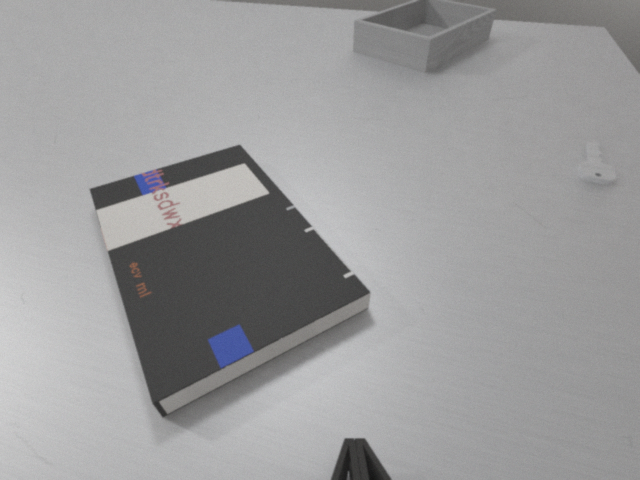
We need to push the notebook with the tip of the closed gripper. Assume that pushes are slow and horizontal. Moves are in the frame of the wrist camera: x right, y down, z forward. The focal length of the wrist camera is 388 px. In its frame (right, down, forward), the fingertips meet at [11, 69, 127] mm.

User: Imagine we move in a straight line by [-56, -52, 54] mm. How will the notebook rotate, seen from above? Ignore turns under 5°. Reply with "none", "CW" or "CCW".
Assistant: none
